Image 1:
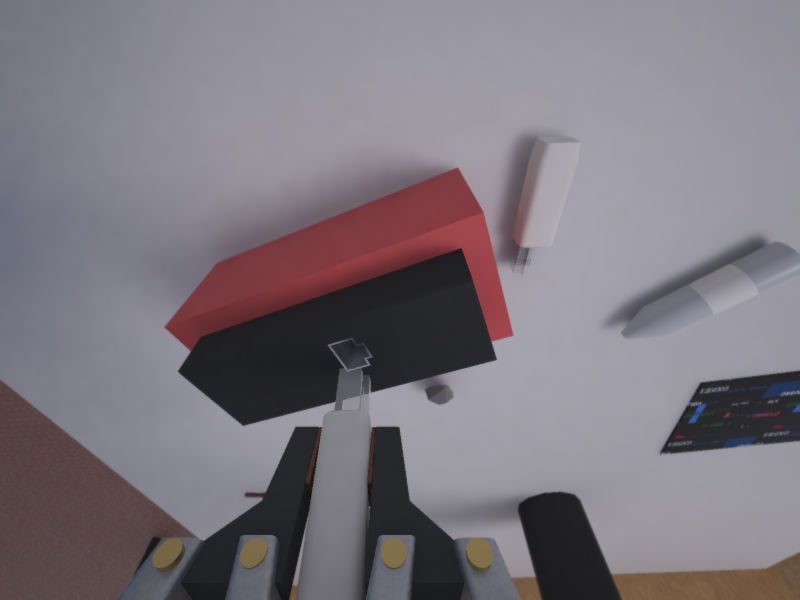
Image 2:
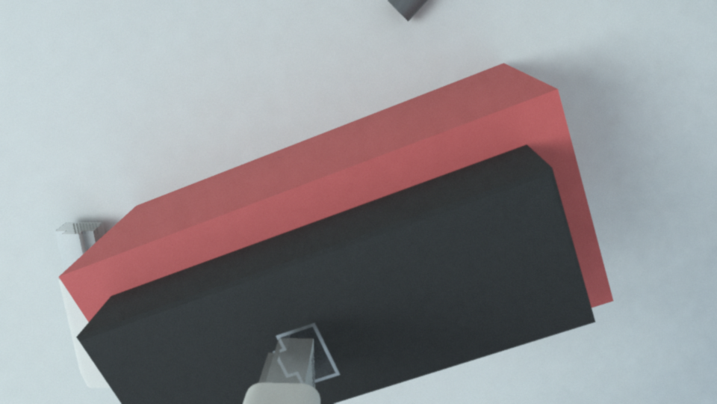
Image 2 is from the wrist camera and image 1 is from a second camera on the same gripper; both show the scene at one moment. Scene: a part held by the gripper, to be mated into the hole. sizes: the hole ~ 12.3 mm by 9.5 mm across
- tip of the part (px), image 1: (352, 380)
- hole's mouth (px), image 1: (349, 355)
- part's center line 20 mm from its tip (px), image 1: (347, 442)
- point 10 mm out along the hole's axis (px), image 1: (346, 380)
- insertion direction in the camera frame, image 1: [-0.01, -0.60, 0.80]
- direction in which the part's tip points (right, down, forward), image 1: [-0.03, -0.62, 0.78]
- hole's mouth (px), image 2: (308, 355)
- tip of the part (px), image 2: (297, 363)
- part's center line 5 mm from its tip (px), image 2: (293, 380)
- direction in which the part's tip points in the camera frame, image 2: [0.03, -0.33, 0.94]
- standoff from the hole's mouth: 7 mm
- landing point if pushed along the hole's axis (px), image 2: (301, 341)
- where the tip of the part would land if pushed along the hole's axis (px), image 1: (354, 362)
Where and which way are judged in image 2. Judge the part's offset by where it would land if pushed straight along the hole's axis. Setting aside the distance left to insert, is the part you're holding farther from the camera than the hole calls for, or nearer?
Nearer
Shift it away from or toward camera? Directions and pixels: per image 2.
Away
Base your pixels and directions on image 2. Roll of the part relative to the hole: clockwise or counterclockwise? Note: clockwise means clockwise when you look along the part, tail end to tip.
clockwise
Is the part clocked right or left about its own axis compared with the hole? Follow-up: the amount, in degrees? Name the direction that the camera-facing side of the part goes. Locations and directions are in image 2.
22 degrees right
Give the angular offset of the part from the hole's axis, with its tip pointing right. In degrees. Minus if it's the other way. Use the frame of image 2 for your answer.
2
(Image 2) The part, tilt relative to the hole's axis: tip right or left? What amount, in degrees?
2 degrees right
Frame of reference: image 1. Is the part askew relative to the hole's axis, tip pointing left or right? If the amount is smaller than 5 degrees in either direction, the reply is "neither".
neither
